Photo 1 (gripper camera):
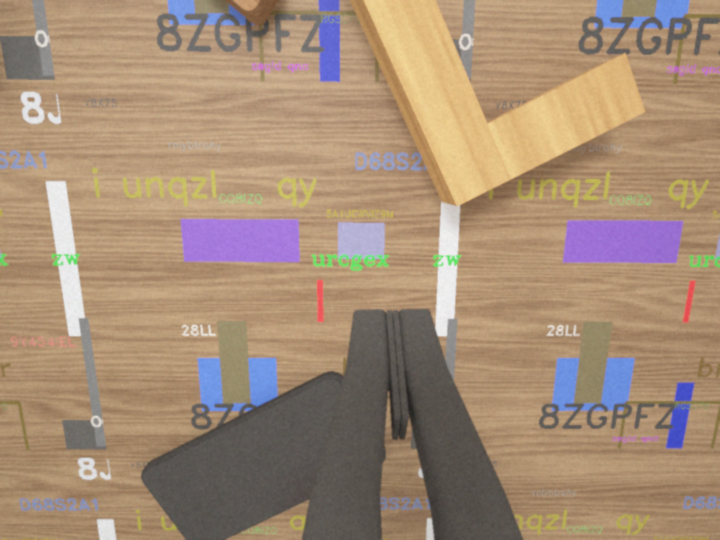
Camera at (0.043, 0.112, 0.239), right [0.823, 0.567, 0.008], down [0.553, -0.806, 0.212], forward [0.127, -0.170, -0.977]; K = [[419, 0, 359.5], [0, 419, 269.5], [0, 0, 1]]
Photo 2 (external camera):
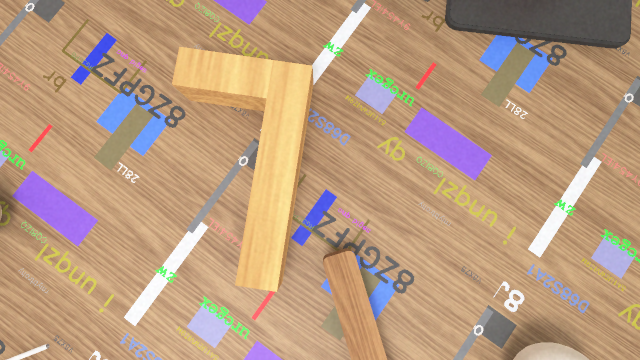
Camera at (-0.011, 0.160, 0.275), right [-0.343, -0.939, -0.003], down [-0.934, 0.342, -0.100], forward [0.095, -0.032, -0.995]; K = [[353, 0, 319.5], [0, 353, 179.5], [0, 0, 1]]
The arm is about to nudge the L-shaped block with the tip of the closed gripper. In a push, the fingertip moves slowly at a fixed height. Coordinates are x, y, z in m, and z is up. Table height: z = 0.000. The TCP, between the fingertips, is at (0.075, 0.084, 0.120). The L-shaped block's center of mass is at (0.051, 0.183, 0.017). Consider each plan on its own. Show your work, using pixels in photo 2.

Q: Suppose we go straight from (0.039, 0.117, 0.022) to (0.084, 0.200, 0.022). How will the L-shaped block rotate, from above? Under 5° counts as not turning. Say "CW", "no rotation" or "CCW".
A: Center of mass: (263, 146)
Path: (352, 130) to (225, 111)
Looking along the push, its line passes 0.021 m right of the center of mass.
Pushing on the right turns it counterclockwise.
Answer: CCW

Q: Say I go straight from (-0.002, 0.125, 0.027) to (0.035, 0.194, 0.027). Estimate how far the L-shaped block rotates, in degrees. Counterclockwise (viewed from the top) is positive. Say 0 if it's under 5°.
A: Center of mass: (263, 146)
Path: (363, 186) to (253, 170)
Looking along the push, its line passes 0.019 m left of the center of mass.
Pushing on the left turns it clockwise.
Answer: -21
